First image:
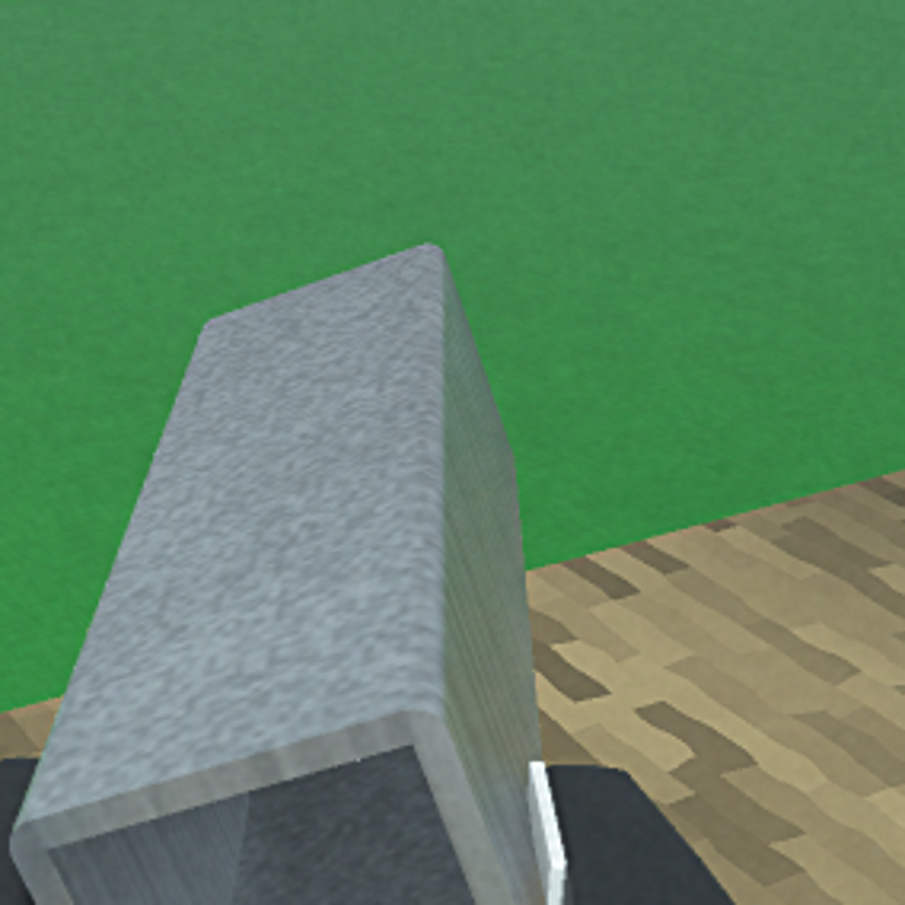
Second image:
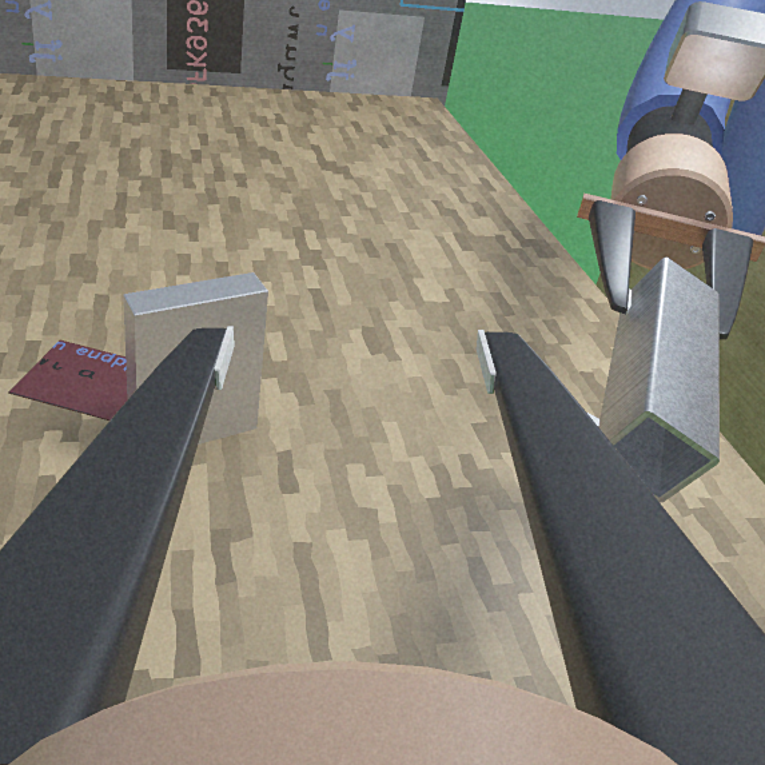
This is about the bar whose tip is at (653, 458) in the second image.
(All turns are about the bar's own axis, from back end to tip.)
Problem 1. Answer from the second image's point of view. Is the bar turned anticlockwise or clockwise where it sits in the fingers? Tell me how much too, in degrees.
21 degrees clockwise
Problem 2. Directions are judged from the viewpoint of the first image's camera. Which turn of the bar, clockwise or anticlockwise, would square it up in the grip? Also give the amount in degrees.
21 degrees clockwise
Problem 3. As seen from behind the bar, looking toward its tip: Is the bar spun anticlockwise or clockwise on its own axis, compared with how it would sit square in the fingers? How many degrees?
21 degrees anticlockwise
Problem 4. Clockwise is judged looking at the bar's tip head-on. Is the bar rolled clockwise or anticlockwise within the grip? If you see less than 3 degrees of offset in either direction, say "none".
clockwise
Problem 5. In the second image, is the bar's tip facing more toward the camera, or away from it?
toward
